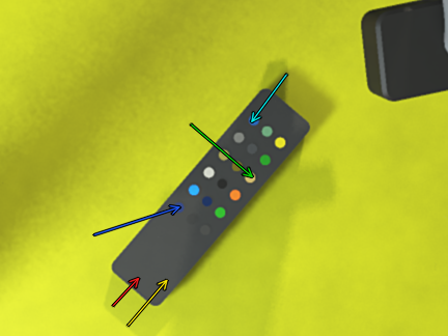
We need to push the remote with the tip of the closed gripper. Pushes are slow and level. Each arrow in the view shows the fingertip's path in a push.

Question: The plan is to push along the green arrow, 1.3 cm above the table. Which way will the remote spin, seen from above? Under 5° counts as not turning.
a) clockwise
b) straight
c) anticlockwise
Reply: a
